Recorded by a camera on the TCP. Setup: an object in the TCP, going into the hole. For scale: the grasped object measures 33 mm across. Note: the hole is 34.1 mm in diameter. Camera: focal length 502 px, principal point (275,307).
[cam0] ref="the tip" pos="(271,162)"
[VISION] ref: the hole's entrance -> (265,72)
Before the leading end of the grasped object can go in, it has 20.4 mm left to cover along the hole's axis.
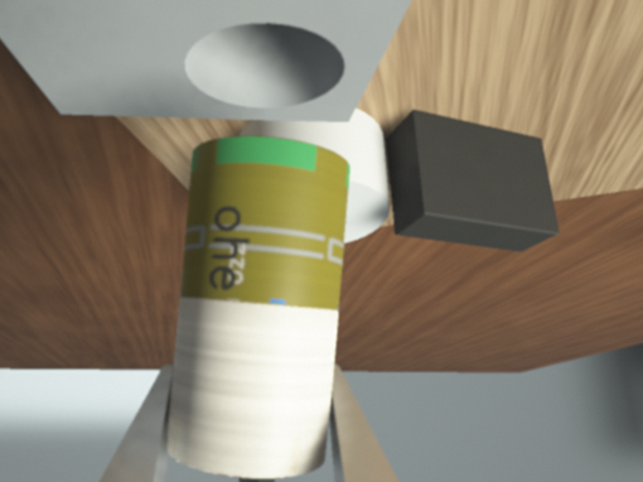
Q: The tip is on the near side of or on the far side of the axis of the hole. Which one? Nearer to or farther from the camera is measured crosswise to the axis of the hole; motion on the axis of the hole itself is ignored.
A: near side
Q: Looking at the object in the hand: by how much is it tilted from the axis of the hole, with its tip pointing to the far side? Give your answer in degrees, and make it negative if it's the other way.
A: -3
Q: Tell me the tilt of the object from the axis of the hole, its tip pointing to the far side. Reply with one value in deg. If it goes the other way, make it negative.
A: -3
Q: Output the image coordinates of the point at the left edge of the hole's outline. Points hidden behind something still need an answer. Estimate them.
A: (186,71)
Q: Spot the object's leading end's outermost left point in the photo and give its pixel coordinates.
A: (193,154)
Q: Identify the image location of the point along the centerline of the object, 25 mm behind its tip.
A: (261,280)
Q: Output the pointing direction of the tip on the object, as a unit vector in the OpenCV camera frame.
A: [0.09, -1.00, 0.00]
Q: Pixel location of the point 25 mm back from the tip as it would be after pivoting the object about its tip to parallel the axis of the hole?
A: (271,280)
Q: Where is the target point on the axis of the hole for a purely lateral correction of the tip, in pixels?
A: (265,165)
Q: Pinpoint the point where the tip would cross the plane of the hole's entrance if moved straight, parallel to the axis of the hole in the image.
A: (271,67)
